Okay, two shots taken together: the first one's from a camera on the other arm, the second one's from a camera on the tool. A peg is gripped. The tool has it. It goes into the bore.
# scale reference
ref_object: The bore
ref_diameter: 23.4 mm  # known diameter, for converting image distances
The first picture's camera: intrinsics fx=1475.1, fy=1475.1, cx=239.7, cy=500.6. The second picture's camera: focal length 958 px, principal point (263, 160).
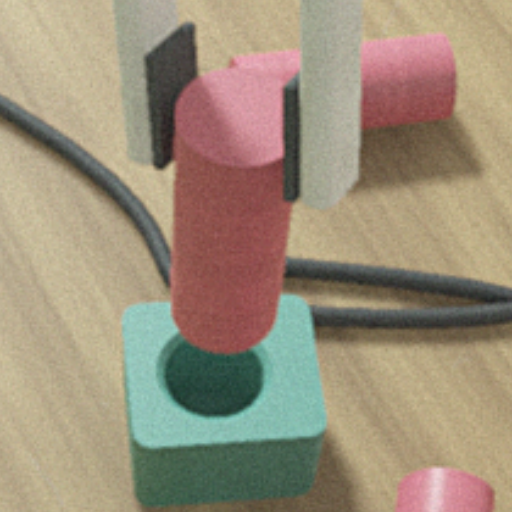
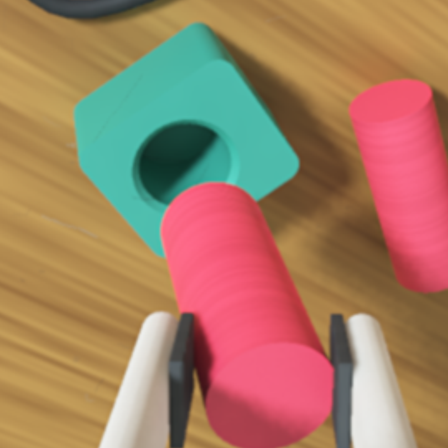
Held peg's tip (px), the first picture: (224, 307)
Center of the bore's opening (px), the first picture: (214, 371)
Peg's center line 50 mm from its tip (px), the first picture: (237, 149)
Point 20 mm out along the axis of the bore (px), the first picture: (218, 321)
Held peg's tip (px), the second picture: (212, 228)
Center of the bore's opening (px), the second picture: (186, 169)
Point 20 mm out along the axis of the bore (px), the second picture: (199, 207)
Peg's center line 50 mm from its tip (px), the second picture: (260, 366)
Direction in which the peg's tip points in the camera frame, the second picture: [-0.22, -0.43, 0.88]
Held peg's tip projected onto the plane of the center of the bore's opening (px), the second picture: (192, 173)
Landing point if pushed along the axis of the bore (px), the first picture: (218, 377)
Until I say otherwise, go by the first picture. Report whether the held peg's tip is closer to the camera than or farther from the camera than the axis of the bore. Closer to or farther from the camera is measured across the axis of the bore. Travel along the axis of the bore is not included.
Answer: Closer
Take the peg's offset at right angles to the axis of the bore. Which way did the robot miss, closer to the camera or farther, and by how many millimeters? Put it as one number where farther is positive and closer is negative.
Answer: -2 mm
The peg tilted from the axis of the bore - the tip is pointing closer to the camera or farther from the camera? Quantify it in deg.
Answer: 0.0°
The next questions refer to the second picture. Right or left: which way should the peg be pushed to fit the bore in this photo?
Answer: It should be pushed to the left.
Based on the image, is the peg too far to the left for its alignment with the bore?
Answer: No
